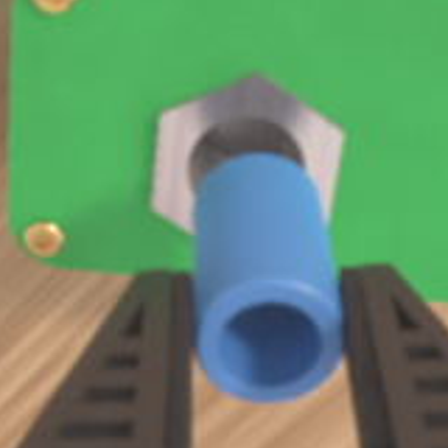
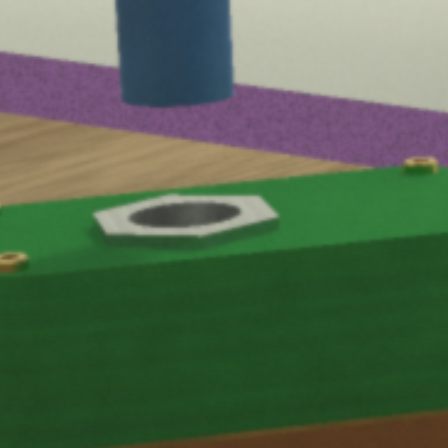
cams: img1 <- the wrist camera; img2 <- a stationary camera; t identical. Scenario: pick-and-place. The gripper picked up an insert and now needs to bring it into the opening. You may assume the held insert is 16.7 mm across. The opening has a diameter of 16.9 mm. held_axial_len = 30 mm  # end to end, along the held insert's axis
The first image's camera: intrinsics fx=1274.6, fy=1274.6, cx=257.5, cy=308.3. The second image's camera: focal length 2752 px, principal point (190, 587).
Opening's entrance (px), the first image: (246, 171)
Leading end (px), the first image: (257, 212)
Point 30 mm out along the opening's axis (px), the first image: (252, 285)
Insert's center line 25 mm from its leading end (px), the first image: (267, 320)
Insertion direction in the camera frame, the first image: [-0.03, -0.55, 0.83]
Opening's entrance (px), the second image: (184, 214)
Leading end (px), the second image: (177, 96)
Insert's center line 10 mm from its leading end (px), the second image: (173, 28)
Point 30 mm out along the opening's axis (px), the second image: (171, 10)
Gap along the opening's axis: 17.0 mm
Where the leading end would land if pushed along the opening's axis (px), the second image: (185, 210)
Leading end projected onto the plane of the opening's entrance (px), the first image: (253, 153)
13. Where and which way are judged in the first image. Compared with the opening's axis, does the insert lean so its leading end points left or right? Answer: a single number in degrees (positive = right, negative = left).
-1
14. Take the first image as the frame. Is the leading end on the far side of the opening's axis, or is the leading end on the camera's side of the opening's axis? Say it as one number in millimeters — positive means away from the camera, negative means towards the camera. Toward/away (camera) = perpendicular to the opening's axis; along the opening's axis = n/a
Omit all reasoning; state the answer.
-2.8
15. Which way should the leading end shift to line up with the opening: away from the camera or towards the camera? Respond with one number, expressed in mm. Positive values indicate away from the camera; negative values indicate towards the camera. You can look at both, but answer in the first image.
2.8
